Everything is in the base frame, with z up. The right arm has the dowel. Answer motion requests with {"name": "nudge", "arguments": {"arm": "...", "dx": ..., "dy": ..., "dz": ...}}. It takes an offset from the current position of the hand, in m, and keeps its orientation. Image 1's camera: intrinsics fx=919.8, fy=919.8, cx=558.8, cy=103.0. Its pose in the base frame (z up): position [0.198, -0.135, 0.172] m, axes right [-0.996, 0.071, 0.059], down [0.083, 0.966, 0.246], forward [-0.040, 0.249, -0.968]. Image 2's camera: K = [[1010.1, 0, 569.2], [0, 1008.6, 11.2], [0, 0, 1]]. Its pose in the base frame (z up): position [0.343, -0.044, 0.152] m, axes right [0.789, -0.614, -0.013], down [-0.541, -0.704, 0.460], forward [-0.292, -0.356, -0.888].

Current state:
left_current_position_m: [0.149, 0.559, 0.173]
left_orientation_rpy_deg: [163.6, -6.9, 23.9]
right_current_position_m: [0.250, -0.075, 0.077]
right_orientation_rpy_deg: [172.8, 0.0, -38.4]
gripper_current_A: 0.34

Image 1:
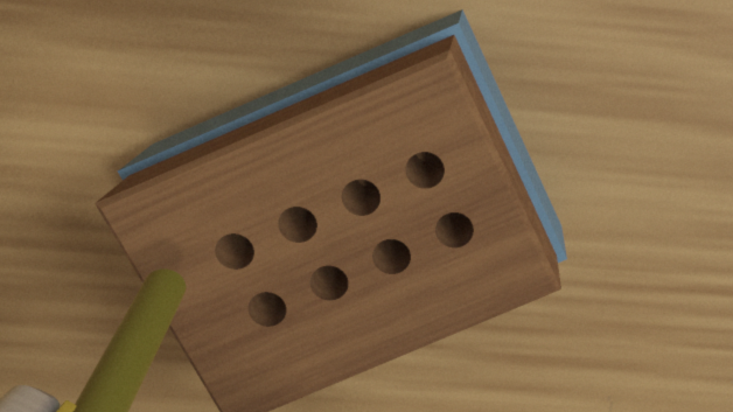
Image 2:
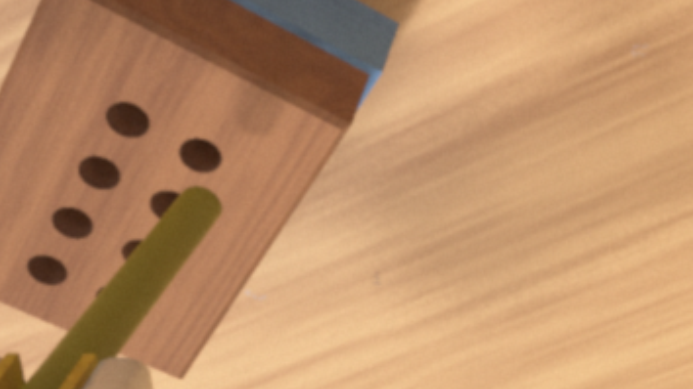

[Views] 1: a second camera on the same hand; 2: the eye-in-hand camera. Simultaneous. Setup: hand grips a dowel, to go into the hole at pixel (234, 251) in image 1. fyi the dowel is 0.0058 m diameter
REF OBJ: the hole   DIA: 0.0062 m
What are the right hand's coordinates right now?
[0.250, -0.075, 0.077]

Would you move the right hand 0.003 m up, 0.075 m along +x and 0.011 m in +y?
{"name": "nudge", "arguments": {"arm": "right", "dx": 0.075, "dy": 0.011, "dz": 0.003}}
